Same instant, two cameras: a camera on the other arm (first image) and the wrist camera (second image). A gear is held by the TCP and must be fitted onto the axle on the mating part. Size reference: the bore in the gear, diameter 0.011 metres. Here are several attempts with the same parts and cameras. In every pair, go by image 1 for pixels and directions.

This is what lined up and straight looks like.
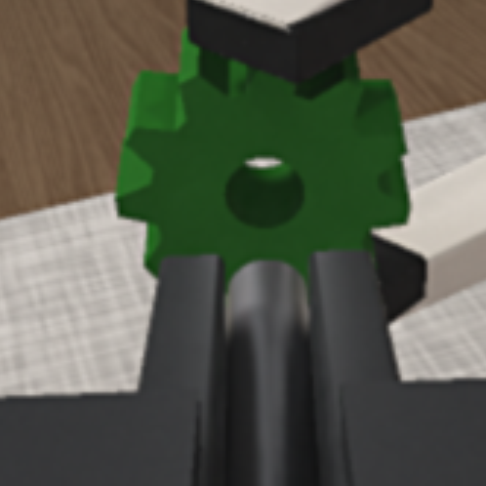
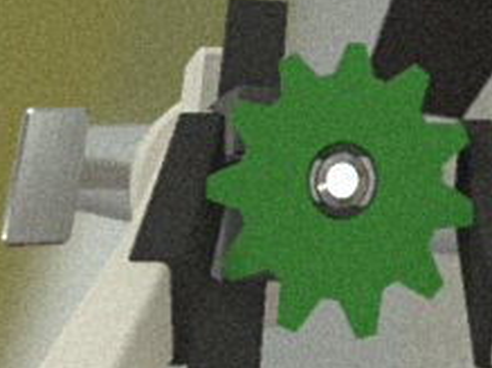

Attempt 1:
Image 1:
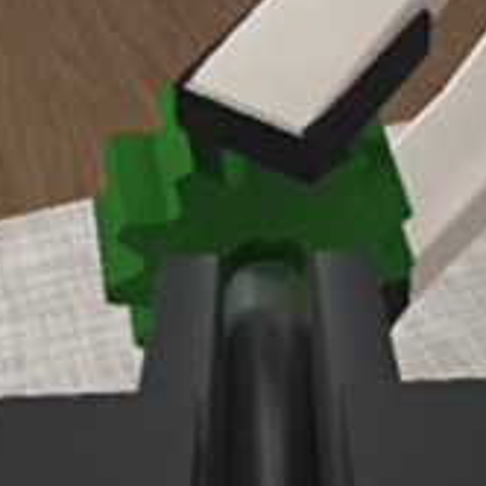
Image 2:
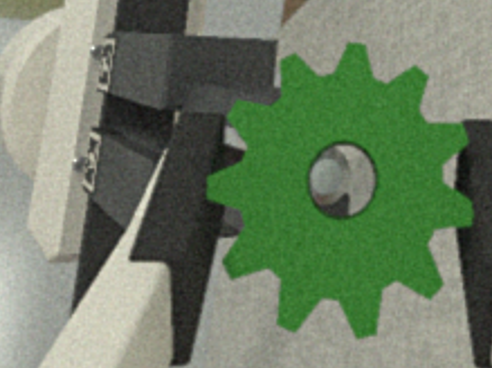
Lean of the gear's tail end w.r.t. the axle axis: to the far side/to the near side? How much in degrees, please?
Near side, 13°

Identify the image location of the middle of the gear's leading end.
(263, 267)

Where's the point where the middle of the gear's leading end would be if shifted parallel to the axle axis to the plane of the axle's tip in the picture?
(264, 294)

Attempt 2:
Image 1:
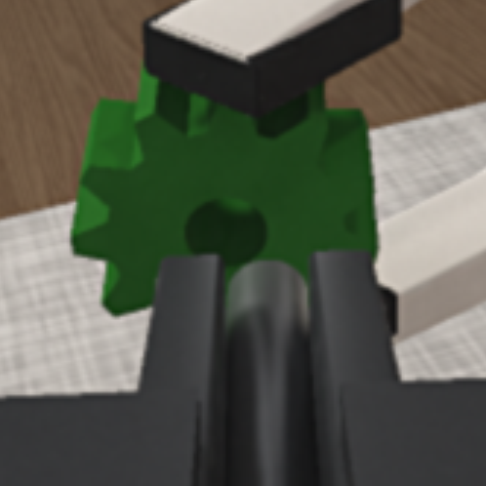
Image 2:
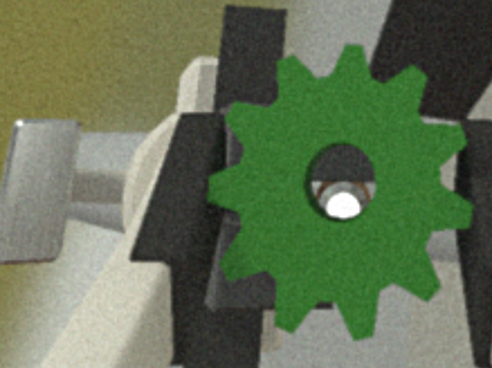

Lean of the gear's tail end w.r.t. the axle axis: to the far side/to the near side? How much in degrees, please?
Near side, 3°

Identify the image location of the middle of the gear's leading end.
(226, 233)

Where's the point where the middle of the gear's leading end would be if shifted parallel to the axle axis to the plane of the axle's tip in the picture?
(225, 285)
